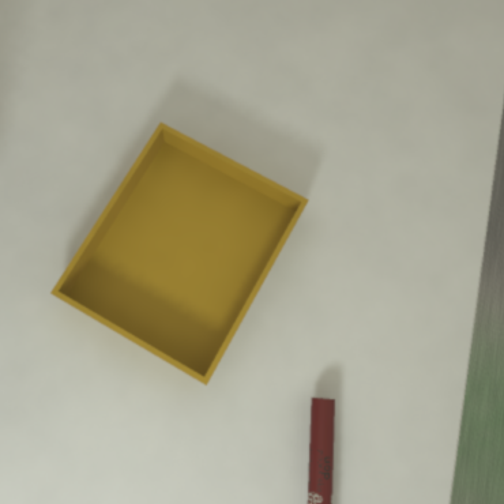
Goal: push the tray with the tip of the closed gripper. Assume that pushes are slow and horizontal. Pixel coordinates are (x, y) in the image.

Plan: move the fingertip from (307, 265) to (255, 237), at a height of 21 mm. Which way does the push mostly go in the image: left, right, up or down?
left

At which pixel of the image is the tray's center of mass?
(183, 251)

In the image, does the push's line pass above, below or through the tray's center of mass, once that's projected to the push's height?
Above it

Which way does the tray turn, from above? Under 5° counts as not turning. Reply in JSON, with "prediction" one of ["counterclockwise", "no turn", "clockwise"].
{"prediction": "counterclockwise"}
